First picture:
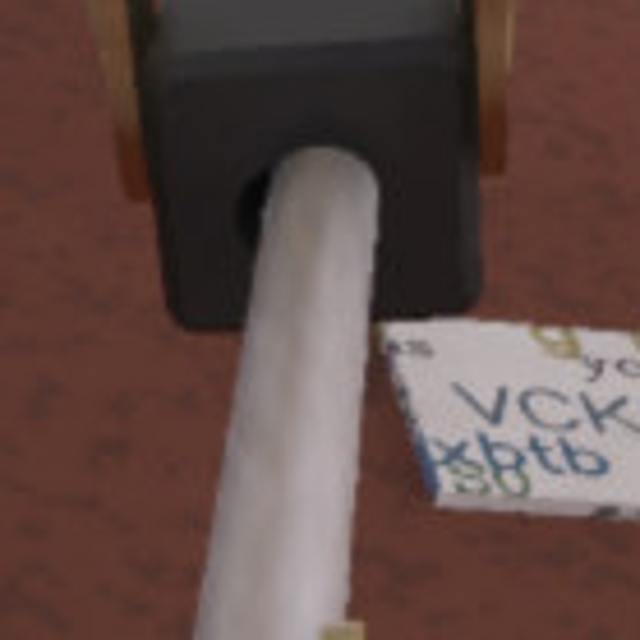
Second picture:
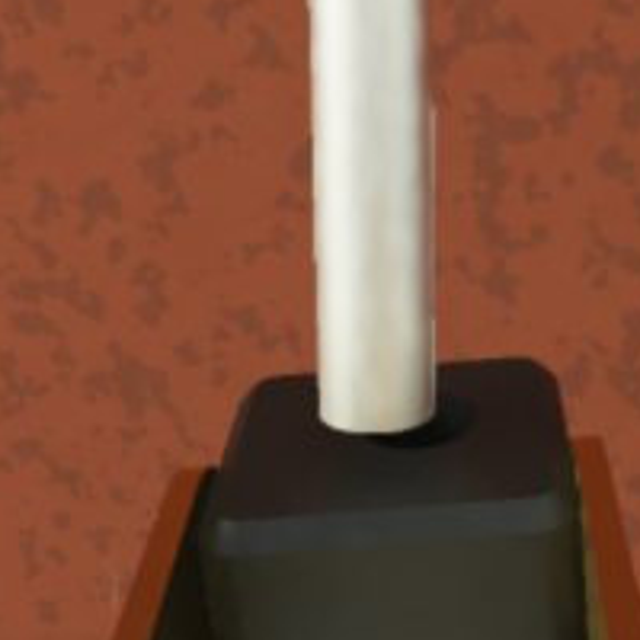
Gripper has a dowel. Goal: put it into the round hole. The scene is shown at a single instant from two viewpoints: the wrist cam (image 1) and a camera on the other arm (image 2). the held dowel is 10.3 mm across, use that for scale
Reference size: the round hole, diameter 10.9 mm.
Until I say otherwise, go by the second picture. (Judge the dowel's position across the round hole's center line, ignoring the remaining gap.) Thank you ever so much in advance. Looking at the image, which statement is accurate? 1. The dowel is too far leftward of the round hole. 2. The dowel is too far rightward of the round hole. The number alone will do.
1

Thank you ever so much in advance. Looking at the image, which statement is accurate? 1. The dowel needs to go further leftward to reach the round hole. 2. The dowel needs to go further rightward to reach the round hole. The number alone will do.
2

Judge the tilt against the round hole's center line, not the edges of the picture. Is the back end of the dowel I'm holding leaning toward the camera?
No.

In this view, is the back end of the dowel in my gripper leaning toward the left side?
No

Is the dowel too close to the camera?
Yes.

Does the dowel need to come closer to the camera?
No.
